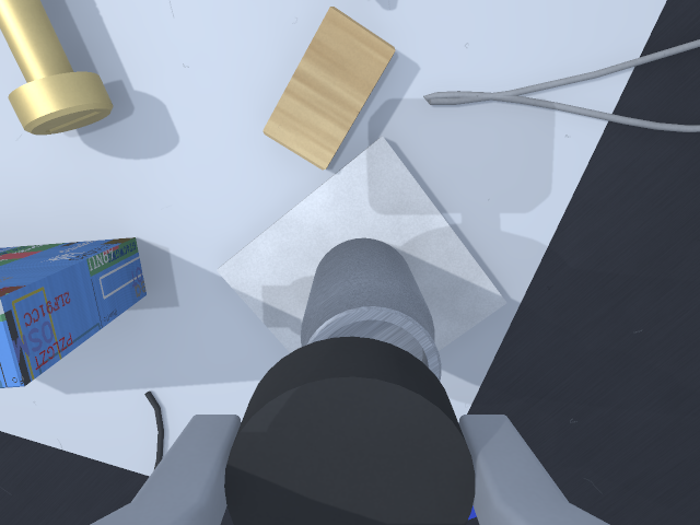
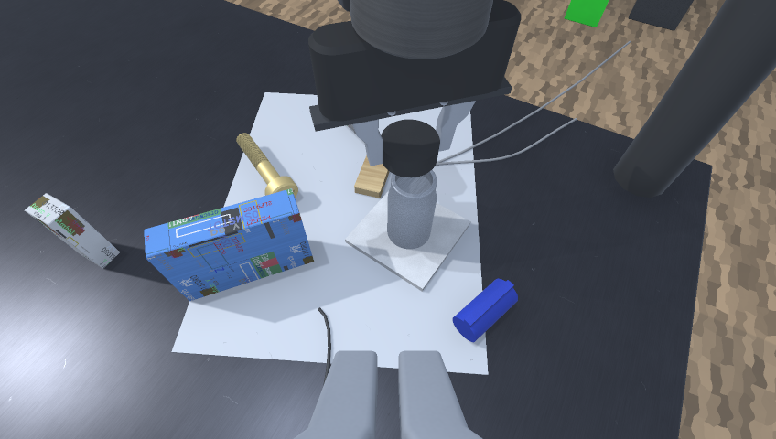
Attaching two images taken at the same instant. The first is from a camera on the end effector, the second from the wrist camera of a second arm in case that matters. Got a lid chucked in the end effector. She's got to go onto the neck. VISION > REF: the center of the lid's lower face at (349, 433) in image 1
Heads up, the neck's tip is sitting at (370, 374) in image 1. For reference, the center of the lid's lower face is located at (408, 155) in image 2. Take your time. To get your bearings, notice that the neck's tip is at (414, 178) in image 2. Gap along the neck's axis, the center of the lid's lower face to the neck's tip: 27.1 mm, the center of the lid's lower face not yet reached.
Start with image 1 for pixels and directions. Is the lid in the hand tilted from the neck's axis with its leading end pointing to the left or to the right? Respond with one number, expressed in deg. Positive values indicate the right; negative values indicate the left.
0
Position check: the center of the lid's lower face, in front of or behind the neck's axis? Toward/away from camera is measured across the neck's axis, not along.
in front
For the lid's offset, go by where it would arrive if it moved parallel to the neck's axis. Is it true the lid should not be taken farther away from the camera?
No
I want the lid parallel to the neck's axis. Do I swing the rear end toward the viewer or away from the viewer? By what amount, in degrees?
0°
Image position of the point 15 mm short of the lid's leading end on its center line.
(349, 485)
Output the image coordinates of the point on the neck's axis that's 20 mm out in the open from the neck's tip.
(374, 418)
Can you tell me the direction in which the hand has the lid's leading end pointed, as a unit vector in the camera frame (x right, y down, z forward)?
[0.00, -0.25, 0.97]
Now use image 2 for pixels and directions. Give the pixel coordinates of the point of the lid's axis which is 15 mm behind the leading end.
(410, 141)
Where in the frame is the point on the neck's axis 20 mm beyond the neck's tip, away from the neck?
(415, 162)
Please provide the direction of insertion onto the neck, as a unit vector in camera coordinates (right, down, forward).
[-0.01, 0.56, 0.83]
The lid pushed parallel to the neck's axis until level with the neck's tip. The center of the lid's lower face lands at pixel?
(407, 179)
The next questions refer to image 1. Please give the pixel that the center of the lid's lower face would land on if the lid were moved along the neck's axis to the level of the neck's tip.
(349, 370)
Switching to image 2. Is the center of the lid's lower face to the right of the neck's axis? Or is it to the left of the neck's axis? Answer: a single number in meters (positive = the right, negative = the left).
-0.0055
